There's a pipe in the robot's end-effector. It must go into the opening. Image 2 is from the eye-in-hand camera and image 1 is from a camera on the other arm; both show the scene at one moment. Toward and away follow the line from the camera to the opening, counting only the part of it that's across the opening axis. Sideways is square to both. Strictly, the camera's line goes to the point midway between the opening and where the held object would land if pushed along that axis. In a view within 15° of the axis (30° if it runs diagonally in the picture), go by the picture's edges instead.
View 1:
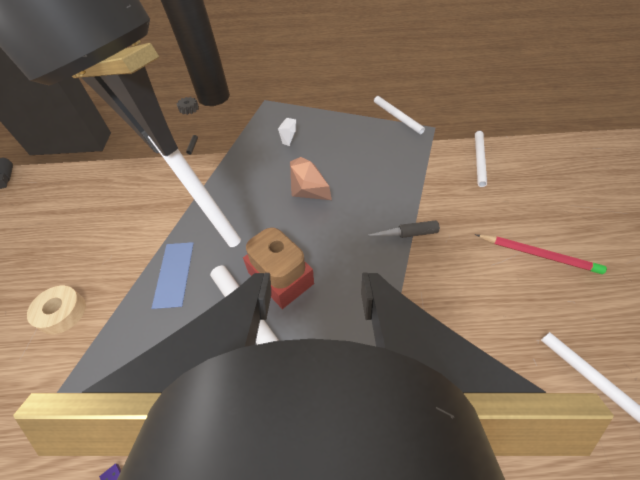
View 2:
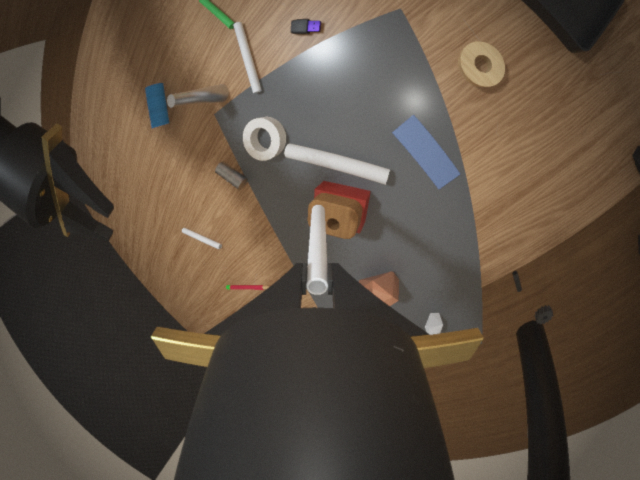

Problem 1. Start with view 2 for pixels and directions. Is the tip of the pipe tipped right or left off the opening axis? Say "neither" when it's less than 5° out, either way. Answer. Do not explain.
Left
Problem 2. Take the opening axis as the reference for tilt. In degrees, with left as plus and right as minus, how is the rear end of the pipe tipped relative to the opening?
-14.9°
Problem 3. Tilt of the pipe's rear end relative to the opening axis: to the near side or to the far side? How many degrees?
15.5° to the near side
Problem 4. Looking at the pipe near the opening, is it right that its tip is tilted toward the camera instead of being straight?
No
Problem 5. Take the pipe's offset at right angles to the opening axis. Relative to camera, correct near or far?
Far
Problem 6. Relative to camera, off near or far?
Near
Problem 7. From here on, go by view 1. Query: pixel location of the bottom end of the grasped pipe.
(234, 242)
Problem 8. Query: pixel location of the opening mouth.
(276, 245)
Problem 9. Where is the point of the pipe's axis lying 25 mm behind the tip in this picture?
(217, 217)
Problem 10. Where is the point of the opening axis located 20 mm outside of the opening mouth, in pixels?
(273, 231)
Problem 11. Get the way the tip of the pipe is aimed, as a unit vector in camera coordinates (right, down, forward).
[0.34, 0.69, 0.63]
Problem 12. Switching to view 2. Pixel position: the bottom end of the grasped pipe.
(318, 210)
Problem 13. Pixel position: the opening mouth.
(333, 224)
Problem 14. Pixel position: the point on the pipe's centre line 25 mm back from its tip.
(318, 224)
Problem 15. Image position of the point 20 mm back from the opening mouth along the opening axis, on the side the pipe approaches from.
(326, 235)
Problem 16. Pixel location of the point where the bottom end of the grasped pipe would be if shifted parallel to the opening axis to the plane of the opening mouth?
(334, 192)
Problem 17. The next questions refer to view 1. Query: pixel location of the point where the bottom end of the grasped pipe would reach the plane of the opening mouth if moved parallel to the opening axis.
(245, 270)
